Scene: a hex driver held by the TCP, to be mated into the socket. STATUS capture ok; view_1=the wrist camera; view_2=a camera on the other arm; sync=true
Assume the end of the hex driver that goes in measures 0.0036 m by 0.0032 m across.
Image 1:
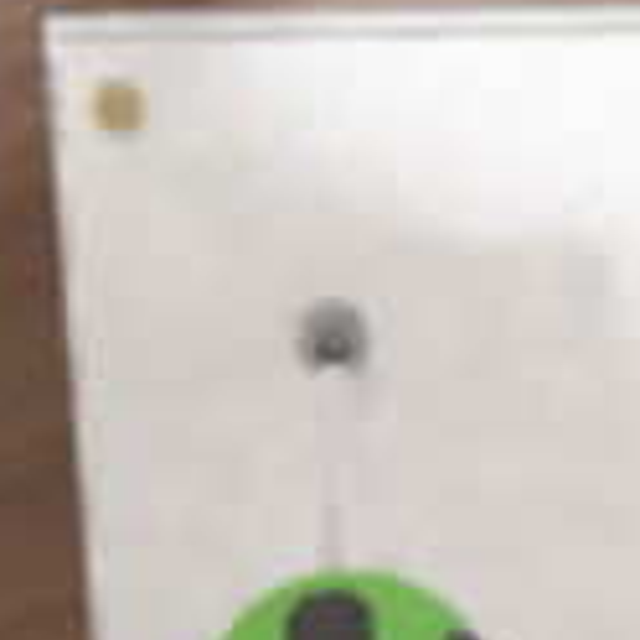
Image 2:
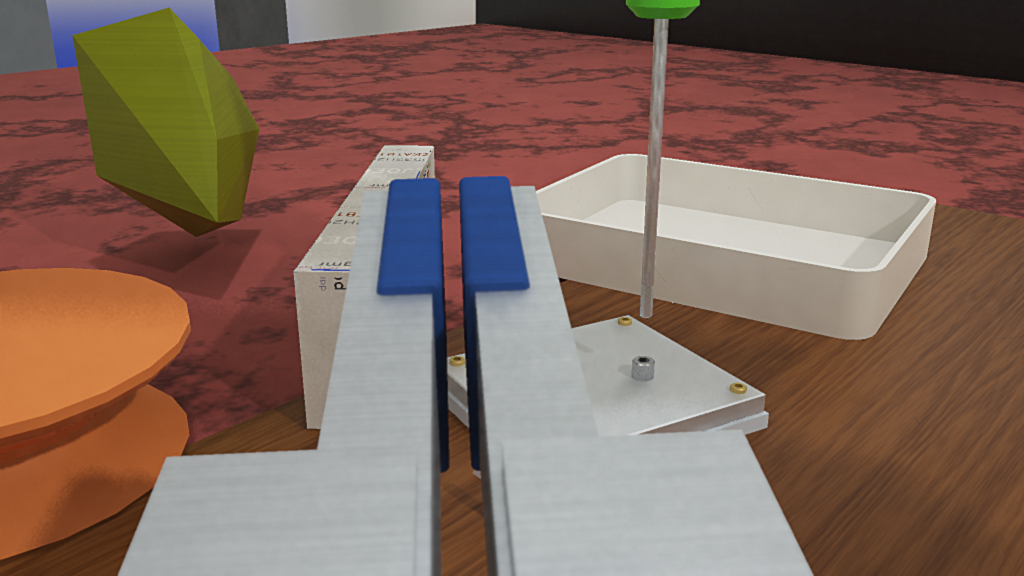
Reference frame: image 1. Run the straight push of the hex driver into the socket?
Yes. It's lined up and straight, so guide it straight in.
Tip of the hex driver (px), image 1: (334, 382)
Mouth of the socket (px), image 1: (333, 346)
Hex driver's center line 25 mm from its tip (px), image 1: (338, 455)
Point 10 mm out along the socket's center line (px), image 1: (334, 371)
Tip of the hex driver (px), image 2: (646, 316)
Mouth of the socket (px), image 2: (643, 360)
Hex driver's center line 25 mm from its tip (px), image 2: (650, 234)
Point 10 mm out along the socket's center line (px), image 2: (645, 329)
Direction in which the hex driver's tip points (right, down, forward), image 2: [0.00, 0.93, 0.37]
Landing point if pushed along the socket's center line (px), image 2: (643, 359)
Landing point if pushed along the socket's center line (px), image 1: (333, 346)
